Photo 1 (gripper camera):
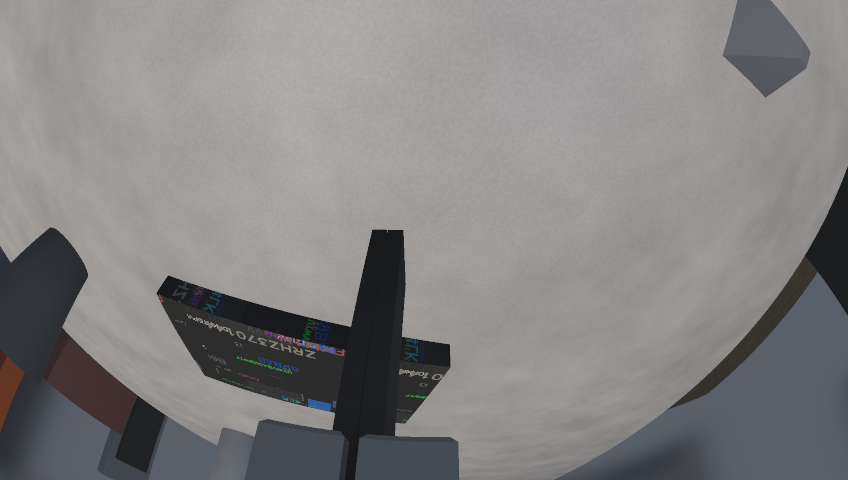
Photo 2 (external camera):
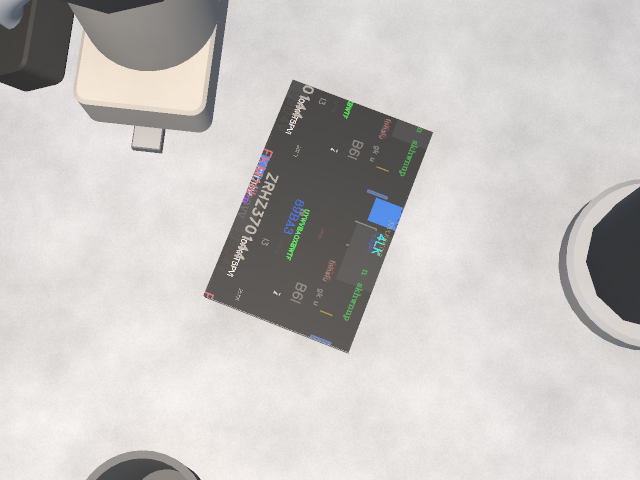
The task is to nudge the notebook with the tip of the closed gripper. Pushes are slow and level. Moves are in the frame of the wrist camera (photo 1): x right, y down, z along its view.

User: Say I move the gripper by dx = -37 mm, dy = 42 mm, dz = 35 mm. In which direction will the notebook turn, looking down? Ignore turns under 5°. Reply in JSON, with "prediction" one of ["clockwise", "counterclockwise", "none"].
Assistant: {"prediction": "none"}

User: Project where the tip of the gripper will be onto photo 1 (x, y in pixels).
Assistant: (315, 348)

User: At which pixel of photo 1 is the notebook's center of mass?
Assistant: (297, 369)

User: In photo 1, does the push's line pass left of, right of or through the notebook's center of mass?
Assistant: Through it
